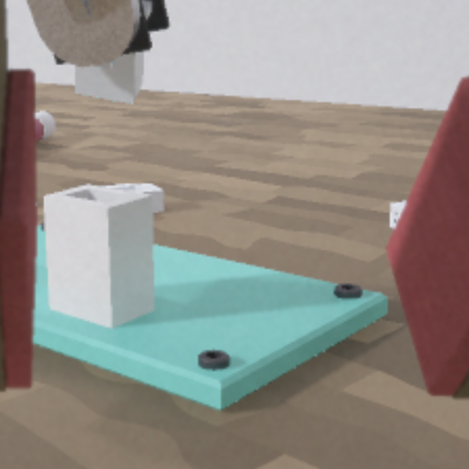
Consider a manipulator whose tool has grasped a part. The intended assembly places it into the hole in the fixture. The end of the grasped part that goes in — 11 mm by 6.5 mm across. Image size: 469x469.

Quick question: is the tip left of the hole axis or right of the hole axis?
right
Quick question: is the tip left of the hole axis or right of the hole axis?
right
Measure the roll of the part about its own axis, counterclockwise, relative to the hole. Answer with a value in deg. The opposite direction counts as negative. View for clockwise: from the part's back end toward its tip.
26
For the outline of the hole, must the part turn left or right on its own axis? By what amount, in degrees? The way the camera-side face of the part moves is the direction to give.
left, 26°
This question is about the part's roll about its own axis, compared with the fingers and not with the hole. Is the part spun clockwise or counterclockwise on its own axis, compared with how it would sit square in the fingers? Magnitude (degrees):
counterclockwise, 3°
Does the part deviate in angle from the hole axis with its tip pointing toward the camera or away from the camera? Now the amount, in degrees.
away, 31°
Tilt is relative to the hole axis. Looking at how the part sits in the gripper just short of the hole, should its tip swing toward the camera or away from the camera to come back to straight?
Its tip should swing 31° toward the camera.
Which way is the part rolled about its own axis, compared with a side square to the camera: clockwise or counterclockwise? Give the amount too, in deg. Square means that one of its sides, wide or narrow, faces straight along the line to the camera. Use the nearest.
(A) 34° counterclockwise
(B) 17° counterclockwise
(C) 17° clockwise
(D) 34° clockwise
C
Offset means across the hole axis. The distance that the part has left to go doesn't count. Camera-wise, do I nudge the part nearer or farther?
nearer
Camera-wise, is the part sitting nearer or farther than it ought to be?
farther
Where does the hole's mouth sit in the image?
(97, 195)
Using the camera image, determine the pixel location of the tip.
(109, 89)
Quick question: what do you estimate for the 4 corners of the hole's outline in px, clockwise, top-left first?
(63, 195), (88, 188), (132, 196), (106, 203)
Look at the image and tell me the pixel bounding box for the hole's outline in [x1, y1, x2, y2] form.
[63, 188, 132, 203]
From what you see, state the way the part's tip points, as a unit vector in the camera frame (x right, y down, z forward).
[0.03, 0.68, 0.73]
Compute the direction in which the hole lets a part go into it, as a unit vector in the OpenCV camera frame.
[0.05, 0.96, 0.28]
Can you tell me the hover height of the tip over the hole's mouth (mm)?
19.1 mm
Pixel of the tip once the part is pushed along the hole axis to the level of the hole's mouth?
(112, 191)
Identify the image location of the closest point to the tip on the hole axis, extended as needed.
(93, 92)
